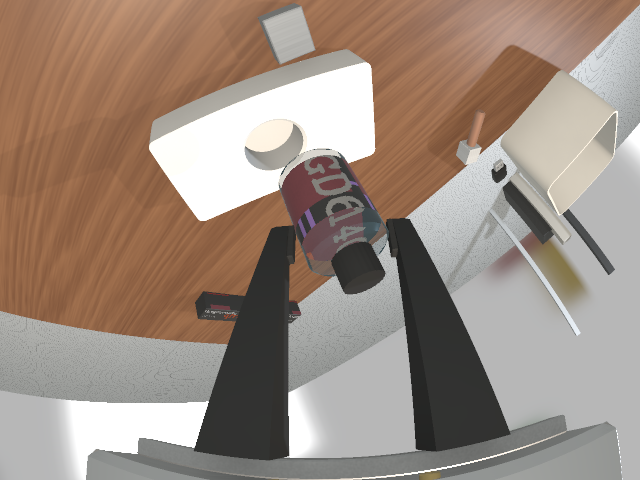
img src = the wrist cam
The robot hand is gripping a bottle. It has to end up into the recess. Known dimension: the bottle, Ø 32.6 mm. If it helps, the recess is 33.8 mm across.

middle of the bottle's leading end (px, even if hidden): [312, 174]
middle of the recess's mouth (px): [275, 148]
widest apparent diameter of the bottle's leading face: 63 px
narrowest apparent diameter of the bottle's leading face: 43 px
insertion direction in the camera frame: [-0.36, -0.75, 0.56]
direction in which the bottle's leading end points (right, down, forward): [-0.34, -0.78, 0.52]
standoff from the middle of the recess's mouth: 38.2 mm
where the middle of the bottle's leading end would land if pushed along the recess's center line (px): [288, 131]
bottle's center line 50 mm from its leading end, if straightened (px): [360, 262]

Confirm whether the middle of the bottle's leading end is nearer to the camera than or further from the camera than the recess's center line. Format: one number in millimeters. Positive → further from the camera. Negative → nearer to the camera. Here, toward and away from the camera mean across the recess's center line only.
-6.0

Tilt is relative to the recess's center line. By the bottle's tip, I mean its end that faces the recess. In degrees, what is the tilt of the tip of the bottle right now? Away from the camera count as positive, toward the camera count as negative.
-2.2°

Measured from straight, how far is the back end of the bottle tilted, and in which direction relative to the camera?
2.2°, away from the camera

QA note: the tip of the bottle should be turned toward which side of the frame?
Left

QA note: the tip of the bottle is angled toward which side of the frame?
Right
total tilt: 2.9°
